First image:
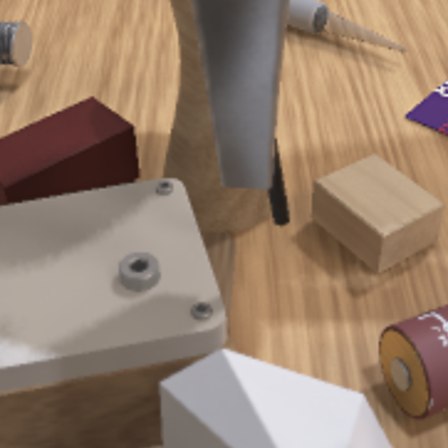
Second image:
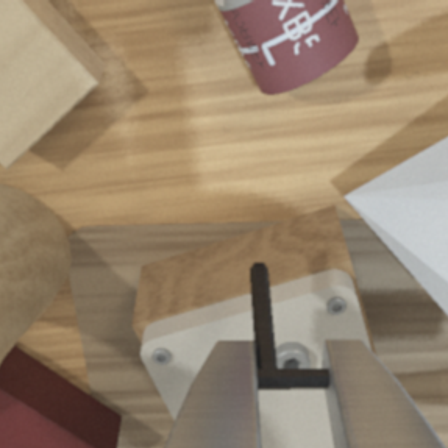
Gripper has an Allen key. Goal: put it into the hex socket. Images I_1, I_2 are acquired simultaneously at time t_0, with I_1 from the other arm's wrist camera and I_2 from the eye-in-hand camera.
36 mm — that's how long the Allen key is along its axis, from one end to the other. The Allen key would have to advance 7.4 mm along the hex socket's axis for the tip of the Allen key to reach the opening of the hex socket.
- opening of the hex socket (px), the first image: (138, 264)
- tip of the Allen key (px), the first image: (282, 221)
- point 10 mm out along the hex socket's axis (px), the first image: (134, 233)
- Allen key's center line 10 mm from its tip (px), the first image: (276, 188)
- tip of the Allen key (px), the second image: (258, 268)
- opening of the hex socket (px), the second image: (291, 366)
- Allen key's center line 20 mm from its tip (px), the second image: (263, 329)
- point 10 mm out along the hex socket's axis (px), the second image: (295, 390)
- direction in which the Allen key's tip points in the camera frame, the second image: [-0.04, -0.73, 0.68]
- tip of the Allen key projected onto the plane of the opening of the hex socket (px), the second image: (257, 252)
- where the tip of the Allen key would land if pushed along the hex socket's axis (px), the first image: (281, 244)

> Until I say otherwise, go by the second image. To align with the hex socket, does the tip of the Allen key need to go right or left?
right

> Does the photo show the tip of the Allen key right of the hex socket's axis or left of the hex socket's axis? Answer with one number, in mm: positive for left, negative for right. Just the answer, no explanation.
5

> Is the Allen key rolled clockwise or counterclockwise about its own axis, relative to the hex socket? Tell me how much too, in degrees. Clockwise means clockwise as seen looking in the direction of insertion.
Unclear from this view: probably between 27 deg clockwise and 1 deg counterclockwise. I'd look again from closer, or from another side.

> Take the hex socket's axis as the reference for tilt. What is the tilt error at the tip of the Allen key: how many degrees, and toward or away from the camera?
9° toward the camera

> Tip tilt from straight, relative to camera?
9° toward the camera.

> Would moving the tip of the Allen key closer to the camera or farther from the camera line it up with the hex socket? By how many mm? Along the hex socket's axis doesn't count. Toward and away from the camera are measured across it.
35 mm farther

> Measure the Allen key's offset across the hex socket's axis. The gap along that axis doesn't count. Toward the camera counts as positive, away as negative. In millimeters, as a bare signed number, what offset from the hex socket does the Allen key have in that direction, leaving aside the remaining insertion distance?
35

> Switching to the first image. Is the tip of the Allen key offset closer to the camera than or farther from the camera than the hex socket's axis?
farther

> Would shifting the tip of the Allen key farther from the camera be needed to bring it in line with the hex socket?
no
